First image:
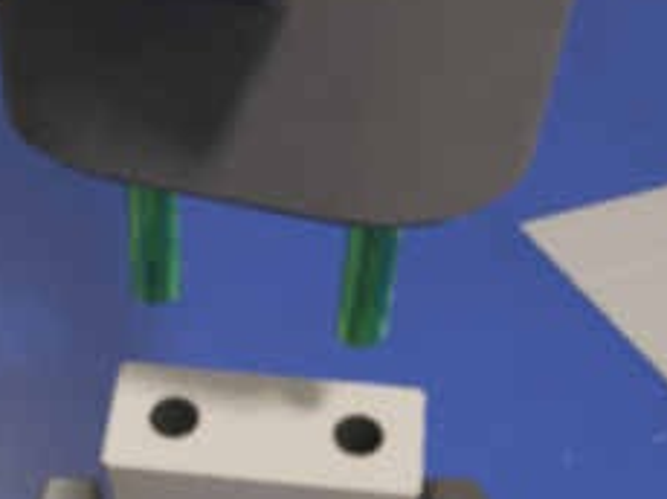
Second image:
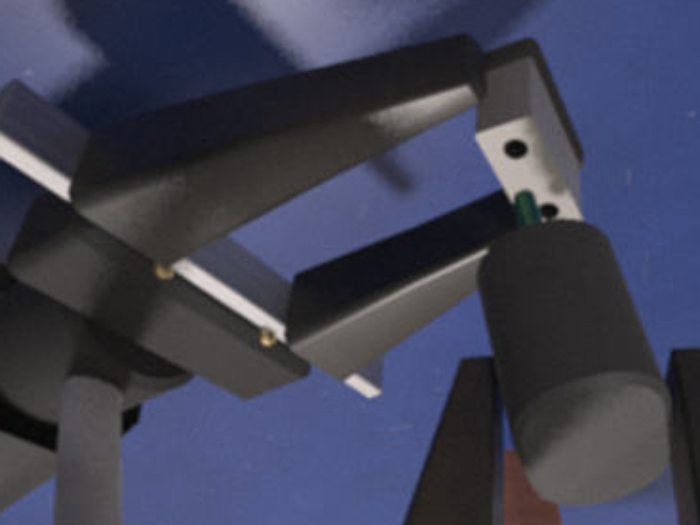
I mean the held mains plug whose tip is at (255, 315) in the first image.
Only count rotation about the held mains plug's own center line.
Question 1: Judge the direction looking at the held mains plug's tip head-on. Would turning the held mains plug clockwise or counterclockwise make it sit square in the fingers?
counterclockwise
